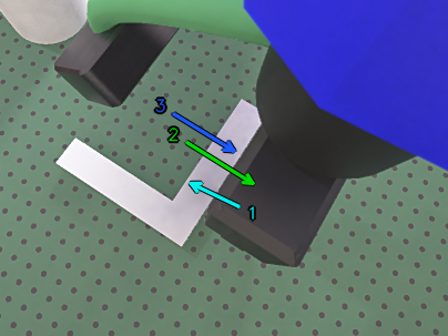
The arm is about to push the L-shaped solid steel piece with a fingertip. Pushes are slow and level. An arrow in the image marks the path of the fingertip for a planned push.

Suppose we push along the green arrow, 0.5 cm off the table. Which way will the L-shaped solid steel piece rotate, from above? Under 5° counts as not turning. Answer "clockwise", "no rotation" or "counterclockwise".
clockwise
